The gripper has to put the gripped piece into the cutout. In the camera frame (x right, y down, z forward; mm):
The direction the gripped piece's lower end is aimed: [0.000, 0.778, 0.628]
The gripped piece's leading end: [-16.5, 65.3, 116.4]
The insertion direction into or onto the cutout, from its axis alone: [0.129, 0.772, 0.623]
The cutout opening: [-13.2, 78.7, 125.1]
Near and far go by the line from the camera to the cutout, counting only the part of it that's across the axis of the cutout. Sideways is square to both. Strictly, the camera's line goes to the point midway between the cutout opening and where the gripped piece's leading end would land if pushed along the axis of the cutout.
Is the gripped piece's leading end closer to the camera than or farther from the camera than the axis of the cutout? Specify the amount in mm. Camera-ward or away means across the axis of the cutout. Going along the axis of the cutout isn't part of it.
Farther, 2 mm

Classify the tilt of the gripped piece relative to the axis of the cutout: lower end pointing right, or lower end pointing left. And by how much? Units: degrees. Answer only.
Left, 6 degrees

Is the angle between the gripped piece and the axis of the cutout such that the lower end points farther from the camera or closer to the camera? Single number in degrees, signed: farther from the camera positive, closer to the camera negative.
4
